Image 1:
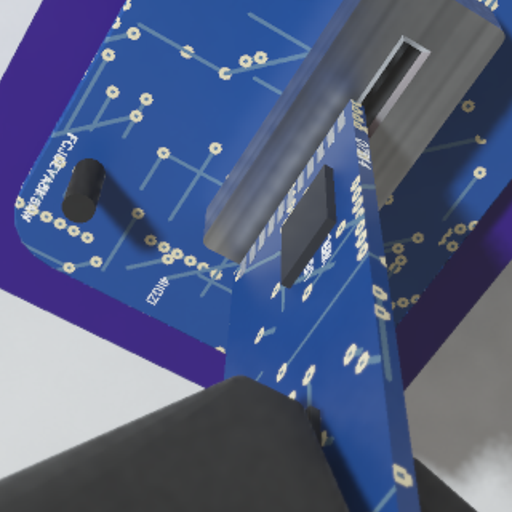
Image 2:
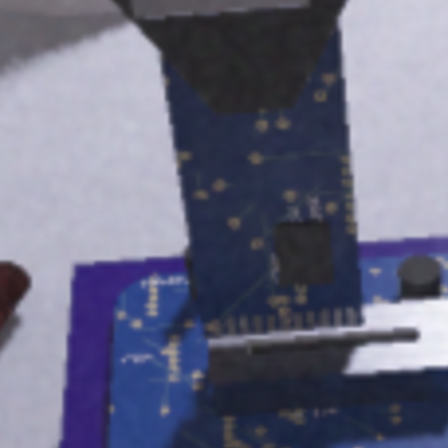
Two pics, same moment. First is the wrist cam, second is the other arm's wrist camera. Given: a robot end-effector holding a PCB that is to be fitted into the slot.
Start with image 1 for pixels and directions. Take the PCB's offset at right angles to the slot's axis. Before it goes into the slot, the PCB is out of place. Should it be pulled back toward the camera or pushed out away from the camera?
Pulled back

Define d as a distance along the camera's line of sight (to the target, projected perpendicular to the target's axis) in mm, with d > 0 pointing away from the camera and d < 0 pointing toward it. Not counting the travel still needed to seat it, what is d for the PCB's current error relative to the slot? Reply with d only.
4.6

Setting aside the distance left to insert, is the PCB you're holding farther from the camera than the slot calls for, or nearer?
Farther

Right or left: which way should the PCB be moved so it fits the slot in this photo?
right

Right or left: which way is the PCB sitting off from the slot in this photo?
left
